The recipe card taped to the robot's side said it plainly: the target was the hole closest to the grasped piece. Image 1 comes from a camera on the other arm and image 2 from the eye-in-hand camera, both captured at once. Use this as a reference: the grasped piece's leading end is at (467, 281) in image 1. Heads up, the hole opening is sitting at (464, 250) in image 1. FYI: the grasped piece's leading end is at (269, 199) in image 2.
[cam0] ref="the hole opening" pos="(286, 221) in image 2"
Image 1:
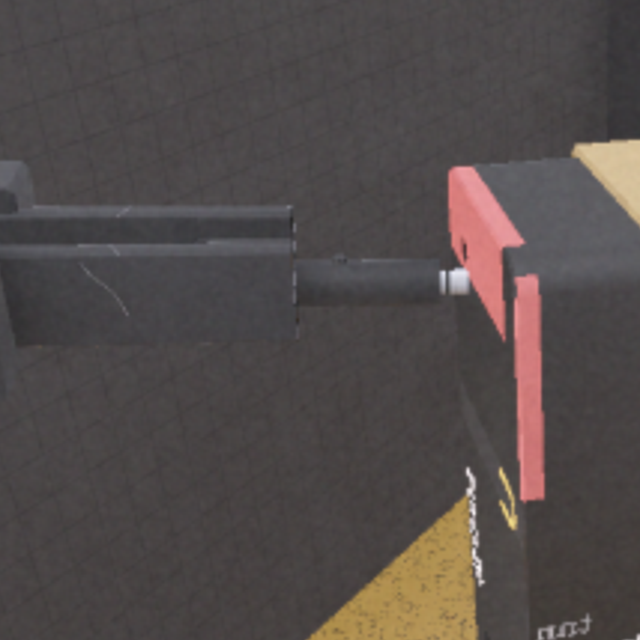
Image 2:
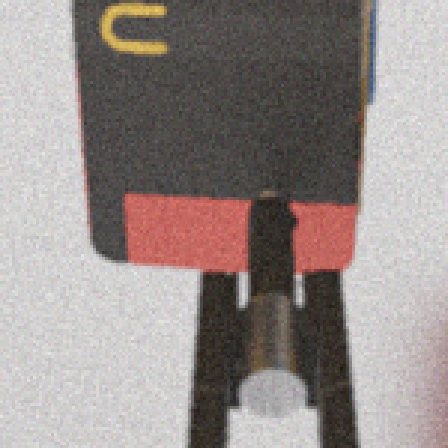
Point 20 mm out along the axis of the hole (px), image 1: (345, 262)
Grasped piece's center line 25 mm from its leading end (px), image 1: (315, 284)
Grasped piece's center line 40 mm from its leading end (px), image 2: (272, 349)
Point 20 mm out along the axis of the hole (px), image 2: (274, 285)
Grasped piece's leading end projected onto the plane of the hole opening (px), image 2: (270, 198)
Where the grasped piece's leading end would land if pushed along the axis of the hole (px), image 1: (469, 281)
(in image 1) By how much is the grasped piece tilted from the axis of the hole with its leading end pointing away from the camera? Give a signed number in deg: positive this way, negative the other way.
-4.9
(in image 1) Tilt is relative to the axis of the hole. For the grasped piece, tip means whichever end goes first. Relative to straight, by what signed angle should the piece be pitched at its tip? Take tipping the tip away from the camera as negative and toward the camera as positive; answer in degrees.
-4.9°
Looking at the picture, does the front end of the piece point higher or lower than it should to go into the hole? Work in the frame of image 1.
lower
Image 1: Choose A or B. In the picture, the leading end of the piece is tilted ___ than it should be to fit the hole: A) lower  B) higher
A
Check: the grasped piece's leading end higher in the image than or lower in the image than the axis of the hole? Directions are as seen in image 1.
Lower
